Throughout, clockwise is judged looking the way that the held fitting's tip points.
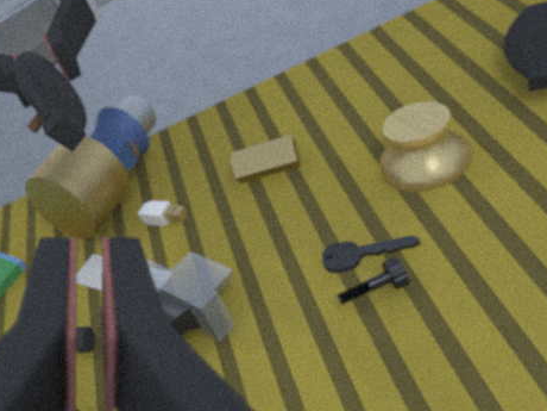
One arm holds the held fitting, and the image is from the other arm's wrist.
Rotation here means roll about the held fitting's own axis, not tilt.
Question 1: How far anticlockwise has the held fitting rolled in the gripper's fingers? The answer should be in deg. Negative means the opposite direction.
-24

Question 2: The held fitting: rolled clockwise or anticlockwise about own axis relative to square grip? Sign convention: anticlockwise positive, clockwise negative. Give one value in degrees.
-24
